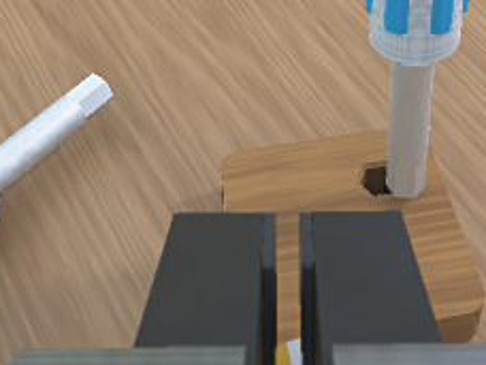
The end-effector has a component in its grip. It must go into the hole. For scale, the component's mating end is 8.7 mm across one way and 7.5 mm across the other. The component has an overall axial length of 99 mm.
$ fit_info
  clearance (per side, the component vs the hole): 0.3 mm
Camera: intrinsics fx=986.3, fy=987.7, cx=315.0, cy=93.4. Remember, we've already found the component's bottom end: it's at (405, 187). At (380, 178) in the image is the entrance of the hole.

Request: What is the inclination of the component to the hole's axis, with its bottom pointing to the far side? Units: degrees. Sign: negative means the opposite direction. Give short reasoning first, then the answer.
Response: Bottom at (405, 187)
30 mm back along its center line: (411, 84)
If it were straight, that would be at (414, 94)
The difference has a component of 10.2 px to the far side
At about 3.45 px/mm, that's 10.2 / 3.45 = 3.0 mm
Its top leans asin(3.0 / 30) = 6° that way, so its bottom points to the near side
=> -6
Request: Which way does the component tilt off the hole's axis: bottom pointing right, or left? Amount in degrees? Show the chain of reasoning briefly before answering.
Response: Bottom at (405, 187)
30 mm back along its center line: (411, 84)
If it were straight, that would be at (414, 94)
The difference has a component of 4.2 px left
At about 4.88 px/mm, that's 4.2 / 4.88 = 0.9 mm
Its top leans asin(0.9 / 30) = 2° that way, so its bottom points right
=> Right, 2°
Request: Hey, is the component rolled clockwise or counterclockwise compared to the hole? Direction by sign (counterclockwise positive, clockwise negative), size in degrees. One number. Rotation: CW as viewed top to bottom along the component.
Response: -20
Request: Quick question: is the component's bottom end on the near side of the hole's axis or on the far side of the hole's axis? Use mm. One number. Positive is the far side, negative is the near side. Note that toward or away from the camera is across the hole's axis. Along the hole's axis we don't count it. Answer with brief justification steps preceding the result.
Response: Bottom at (405, 187), hole at (380, 178)
Gap along the axis ≈ 0.8 mm
Pushed straight in, it lands at (404, 189)
Its miss has a component of 8.8 px to the near side
Scale that way ≈ 3.41 px/mm
Offset = 8.8 / 3.41 = 2.6 mm
=> -2.6
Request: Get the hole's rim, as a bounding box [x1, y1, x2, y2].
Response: [360, 163, 399, 193]
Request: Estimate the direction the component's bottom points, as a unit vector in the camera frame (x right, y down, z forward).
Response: [0.02, 0.77, 0.64]
